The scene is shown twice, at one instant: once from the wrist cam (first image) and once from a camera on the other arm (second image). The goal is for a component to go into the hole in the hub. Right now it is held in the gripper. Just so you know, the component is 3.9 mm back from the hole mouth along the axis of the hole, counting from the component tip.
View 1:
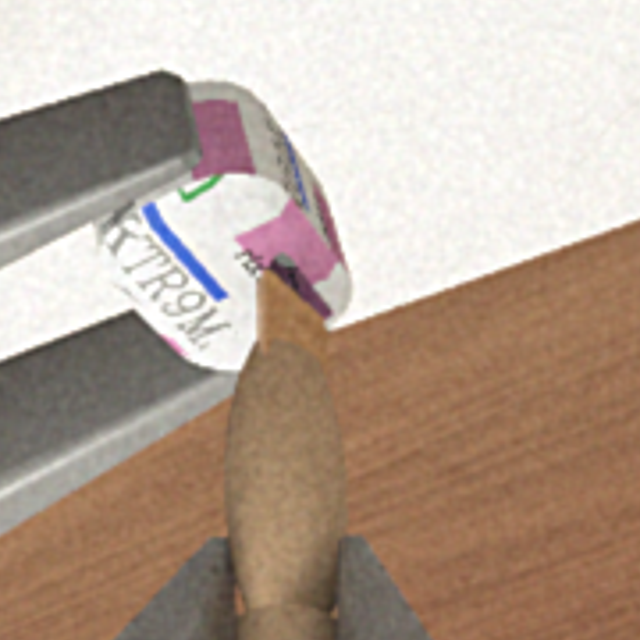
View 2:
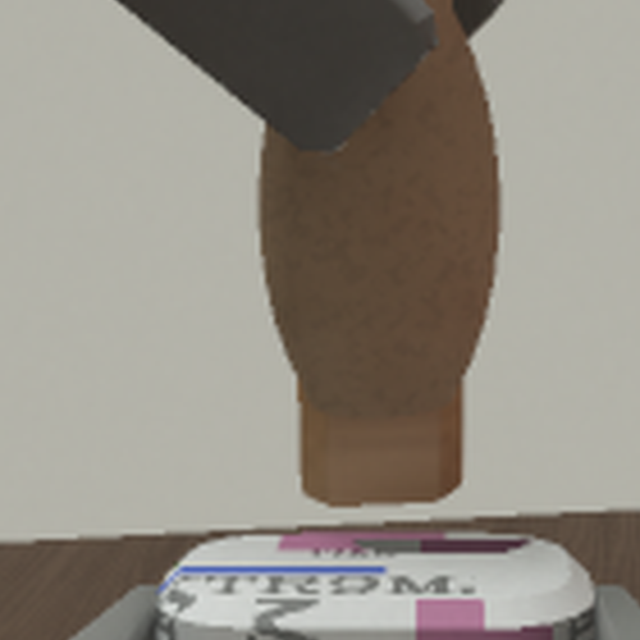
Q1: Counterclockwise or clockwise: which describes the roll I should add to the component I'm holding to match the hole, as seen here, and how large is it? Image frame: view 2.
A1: Clockwise, 7°.
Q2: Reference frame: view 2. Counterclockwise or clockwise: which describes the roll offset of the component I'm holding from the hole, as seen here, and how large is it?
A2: Counterclockwise, 7°.
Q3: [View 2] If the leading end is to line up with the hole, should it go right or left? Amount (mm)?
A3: 4.5 mm right
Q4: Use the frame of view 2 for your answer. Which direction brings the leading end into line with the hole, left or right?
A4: Right
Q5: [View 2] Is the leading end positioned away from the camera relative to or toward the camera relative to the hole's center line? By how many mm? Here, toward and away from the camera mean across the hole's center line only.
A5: 0.3 mm away
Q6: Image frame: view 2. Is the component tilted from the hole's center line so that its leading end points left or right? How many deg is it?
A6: 0 deg
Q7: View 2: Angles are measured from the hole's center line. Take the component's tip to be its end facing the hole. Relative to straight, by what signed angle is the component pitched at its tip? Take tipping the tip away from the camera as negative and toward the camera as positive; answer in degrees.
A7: -13°
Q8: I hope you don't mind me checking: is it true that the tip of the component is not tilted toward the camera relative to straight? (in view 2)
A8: Yes
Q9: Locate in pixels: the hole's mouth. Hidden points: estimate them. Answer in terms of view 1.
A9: (294, 291)
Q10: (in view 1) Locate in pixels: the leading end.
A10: (286, 297)
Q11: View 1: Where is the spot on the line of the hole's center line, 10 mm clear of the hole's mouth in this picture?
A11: (313, 360)
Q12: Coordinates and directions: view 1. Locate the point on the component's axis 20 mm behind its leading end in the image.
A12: (286, 458)
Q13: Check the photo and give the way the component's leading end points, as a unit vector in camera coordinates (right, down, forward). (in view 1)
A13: [0.01, -0.88, 0.48]
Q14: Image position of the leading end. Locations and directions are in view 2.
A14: (383, 497)
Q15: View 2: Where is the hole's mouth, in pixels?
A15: (441, 546)
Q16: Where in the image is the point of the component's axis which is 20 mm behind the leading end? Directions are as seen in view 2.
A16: (380, 257)
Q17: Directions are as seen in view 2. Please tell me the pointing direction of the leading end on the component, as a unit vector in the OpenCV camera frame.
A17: [0.03, 0.91, 0.41]
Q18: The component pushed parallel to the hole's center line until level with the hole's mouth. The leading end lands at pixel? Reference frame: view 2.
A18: (384, 546)
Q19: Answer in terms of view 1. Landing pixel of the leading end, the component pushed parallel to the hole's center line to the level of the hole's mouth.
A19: (279, 270)
